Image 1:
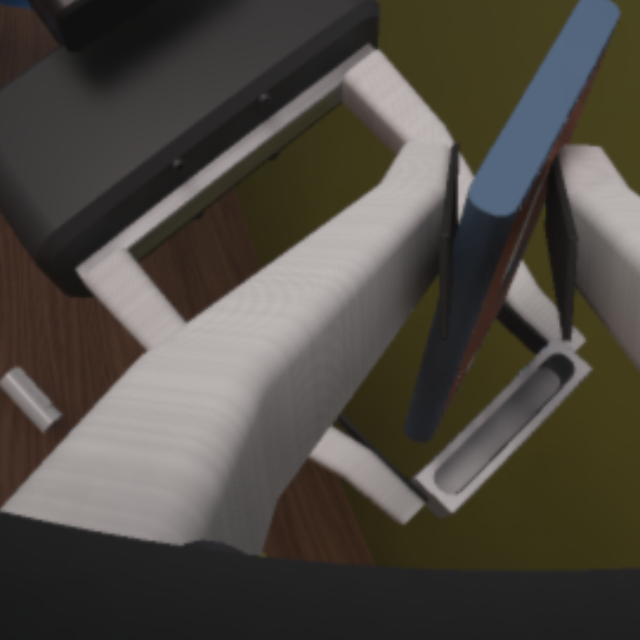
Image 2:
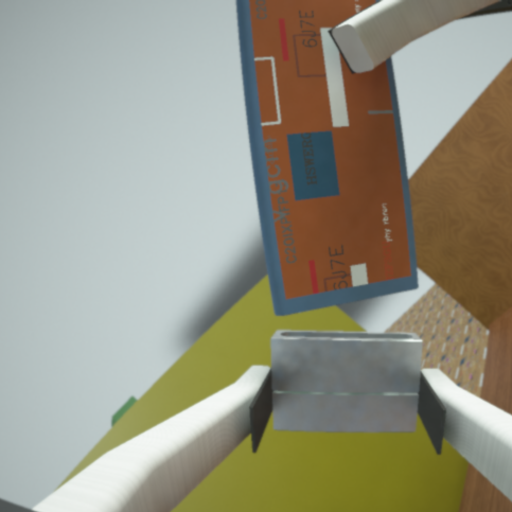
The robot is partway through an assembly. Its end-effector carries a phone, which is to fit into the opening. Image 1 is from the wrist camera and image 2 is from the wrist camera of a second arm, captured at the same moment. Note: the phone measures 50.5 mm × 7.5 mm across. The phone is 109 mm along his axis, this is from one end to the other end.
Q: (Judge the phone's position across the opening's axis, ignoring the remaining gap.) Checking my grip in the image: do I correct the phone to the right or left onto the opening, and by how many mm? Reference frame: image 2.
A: Left, 0.7 mm
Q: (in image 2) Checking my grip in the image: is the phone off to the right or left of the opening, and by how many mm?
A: Right, 0.7 mm
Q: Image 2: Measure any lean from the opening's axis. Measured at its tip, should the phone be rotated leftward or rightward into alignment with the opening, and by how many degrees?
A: Leftward, 8°
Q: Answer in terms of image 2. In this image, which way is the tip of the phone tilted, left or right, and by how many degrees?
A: Right, 8 degrees
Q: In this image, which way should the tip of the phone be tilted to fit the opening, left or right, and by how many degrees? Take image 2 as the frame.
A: Left, 8 degrees
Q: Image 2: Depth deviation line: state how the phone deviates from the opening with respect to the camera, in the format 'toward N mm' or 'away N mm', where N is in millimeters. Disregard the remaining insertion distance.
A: toward 20.8 mm
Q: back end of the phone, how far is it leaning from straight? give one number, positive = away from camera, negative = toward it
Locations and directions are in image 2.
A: -6°
